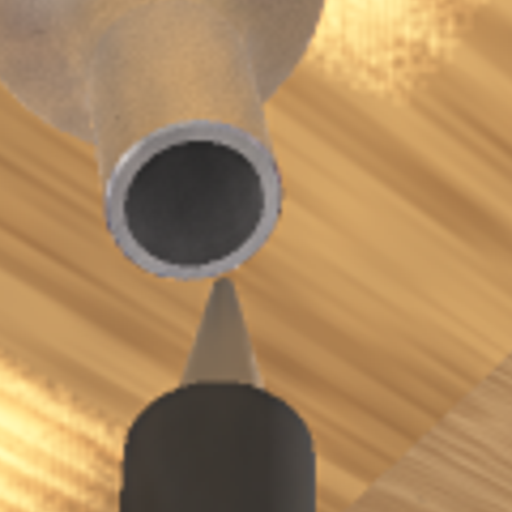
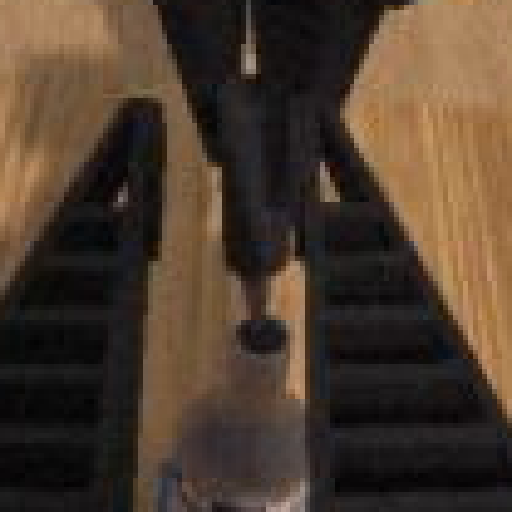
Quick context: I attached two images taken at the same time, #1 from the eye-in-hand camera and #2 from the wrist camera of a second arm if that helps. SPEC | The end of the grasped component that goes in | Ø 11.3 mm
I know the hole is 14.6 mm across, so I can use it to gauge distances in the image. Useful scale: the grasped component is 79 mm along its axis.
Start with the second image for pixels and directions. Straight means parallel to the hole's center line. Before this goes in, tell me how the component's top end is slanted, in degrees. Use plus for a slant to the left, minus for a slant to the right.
+6°
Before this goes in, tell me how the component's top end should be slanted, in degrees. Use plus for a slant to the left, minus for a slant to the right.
-6°
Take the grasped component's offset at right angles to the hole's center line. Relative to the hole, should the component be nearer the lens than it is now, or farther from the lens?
Farther
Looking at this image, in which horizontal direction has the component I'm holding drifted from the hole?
To the left.
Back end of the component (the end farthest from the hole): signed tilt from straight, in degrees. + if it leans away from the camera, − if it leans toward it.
5°
